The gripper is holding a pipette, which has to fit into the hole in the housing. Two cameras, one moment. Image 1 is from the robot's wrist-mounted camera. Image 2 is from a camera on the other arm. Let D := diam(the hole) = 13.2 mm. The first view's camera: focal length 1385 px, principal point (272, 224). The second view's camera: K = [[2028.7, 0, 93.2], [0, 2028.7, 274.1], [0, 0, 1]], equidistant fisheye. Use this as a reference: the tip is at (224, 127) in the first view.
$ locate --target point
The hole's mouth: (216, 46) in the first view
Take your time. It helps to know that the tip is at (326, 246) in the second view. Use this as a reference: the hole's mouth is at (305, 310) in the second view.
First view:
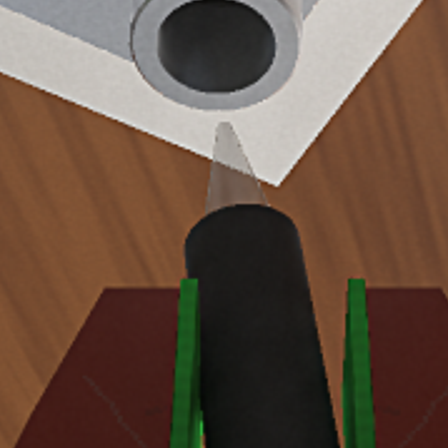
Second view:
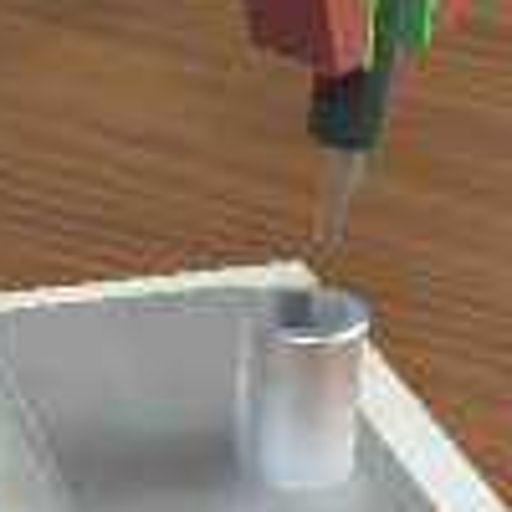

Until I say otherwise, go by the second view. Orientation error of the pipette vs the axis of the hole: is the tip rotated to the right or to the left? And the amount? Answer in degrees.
Left, 4°
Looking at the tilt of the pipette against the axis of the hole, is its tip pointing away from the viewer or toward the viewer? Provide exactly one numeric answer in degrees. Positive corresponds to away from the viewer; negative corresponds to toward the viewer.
-6
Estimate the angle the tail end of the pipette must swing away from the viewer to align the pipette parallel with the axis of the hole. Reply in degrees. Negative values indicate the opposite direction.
-6
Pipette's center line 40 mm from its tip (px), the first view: (269, 430)
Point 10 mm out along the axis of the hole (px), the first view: (213, 104)
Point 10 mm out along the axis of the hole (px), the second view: (310, 251)
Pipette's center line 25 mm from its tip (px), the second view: (350, 87)
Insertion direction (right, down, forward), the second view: [-0.02, 0.89, 0.45]
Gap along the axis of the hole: 11.1 mm
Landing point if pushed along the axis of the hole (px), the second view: (320, 312)
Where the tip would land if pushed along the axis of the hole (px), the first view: (227, 62)
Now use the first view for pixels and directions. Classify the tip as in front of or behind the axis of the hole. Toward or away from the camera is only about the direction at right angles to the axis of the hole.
Behind
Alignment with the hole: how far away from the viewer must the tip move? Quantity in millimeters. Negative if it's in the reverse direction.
-2.0
